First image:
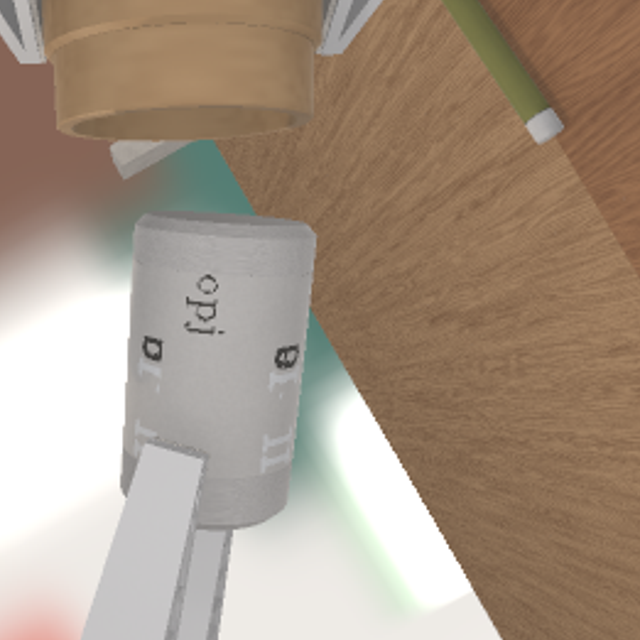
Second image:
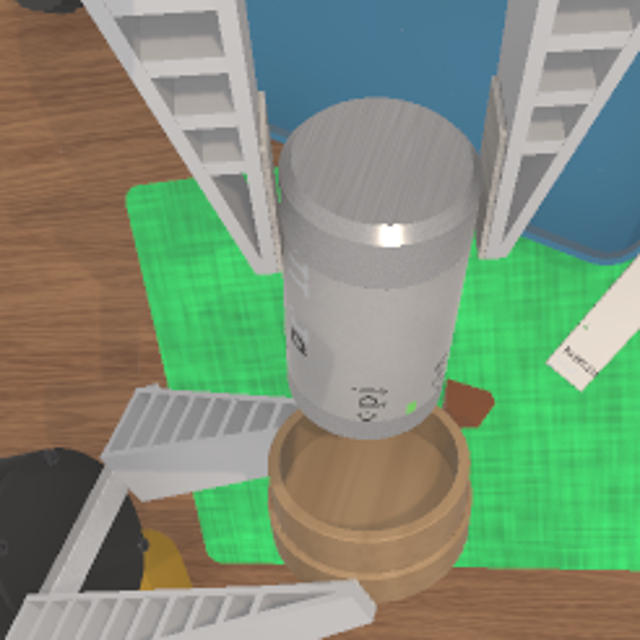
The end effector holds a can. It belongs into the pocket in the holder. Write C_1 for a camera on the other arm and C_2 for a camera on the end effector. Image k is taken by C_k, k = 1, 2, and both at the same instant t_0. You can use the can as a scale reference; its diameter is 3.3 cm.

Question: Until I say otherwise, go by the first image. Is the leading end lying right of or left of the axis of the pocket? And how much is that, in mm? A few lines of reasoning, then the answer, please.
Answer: Leading end at [226, 217], pocket at [184, 126]
Gap along the axis ≈ 16.6 mm
Pushed straight in, it lands at [224, 123]
Its miss has a component of 39.9 px right
Scale that way ≈ 5.58 px/mm
Offset = 39.9 / 5.58 = 7.2 mm
So: 7.2 mm right
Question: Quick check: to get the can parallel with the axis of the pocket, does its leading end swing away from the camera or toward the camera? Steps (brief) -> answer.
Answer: If it were straight, the can would be seen about 89° from end-on
It's seen about 94° from end-on
Its rear end leans 94 - 89 = 5° away from the camera, so its leading end points toward the camera
So: Away
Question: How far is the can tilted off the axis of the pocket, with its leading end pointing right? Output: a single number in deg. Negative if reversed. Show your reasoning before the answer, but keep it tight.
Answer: Leading end at [226, 217]
50 mm back along its center line: [204, 475]
If it were straight, that would be at [231, 484]
The difference has a component of 26.3 px left
At about 5.17 px/mm, that's 26.3 / 5.17 = 5.1 mm
Its rear end leans asin(5.1 / 50) = 6° that way, so its leading end points right
So: 6
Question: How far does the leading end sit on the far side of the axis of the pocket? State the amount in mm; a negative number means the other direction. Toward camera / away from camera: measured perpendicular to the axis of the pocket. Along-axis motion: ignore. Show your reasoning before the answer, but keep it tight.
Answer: The first image: leading end at [226, 217], pocket at [184, 126]
The second image: leading end at [364, 381], pocket at [368, 458]
Let g be the gap along the axis, d the offset away from the first image's camera, and s the offset to the right in the first image
s ≈ 7.2 mm
In the first image it looks 16.2 mm out along the axis: 0.99 g + 0.13 d = 16.2
In the second image it looks -0.3 mm across the axis (right is positive): 0.98 d + 0.18 s = -0.3
Solving: g = 16.6 mm, d = -1.6 mm
So: -1.6
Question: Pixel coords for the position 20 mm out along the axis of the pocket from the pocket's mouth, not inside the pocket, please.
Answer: [187, 238]
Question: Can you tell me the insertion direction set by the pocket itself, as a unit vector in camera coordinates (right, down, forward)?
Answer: [-0.03, -0.99, -0.16]
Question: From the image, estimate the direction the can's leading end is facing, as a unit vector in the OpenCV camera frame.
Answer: [0.06, -0.97, -0.25]
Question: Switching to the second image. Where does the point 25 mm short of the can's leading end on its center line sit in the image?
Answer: [371, 296]
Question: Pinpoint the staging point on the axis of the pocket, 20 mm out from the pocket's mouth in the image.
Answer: [366, 394]
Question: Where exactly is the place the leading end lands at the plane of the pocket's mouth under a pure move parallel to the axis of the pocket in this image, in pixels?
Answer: [366, 433]
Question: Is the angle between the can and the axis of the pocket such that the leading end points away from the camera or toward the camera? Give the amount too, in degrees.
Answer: 7° away
